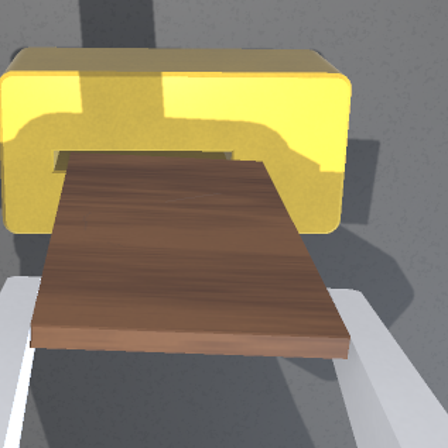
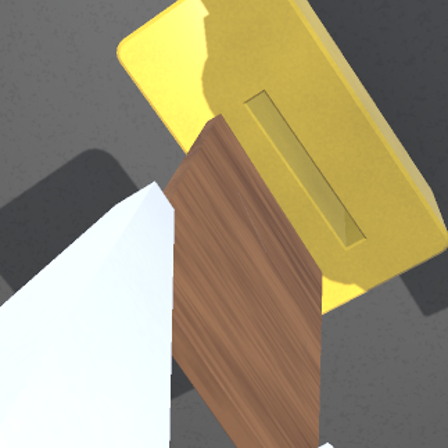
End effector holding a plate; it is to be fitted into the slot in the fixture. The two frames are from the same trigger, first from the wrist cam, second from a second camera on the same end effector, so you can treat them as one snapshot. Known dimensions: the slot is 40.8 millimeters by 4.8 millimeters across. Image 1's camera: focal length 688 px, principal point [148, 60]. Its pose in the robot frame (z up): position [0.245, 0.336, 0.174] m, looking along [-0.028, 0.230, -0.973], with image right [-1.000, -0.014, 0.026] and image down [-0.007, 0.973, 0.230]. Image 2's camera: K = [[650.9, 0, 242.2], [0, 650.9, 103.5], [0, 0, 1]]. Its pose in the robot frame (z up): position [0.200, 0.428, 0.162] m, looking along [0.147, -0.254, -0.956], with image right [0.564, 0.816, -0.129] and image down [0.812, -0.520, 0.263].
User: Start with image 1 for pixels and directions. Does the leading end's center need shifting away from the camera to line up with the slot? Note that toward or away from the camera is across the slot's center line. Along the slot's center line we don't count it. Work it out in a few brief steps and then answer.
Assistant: Image 1: leading end at [166, 163], slot at [142, 161]
Image 2: leading end at [266, 198], slot at [306, 172]
Let g be the gap along the axis, d the offset away from image 1's camera, and s the offset to the right in image 1
s ≈ 5.0 mm
In image 1 it looks 0.7 mm out along the axis: 0.37 g + 0.93 d - 0.04 s = 0.7
In image 2 it looks 6.0 mm out along the axis: 0.36 g - 0.65 d - 0.67 s = 6.0
Solving: g = 16.1 mm, d = -5.5 mm
=> yes

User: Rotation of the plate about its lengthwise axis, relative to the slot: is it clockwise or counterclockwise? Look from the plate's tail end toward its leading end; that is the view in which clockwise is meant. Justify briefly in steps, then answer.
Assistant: Across its leading end, its midline runs from [70, 159] to [261, 168]
Matched to the slot, that would run from [70, 163] to [261, 164]
So it's rolled about 3° clockwise
=> clockwise

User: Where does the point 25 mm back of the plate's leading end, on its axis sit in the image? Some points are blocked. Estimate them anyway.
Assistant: [174, 219]

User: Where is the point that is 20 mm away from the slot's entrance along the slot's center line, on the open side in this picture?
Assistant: [144, 198]

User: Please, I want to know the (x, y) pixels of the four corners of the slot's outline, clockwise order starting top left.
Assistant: [53, 151], [231, 151], [231, 171], [53, 171]

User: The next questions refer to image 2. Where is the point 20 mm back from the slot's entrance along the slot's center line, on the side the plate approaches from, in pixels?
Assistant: [302, 209]

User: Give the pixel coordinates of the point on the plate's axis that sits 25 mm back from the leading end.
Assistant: [251, 259]

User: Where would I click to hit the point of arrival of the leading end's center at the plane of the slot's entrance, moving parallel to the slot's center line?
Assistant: [273, 169]

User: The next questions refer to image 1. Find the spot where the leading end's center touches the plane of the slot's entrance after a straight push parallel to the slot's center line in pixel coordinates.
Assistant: [162, 137]
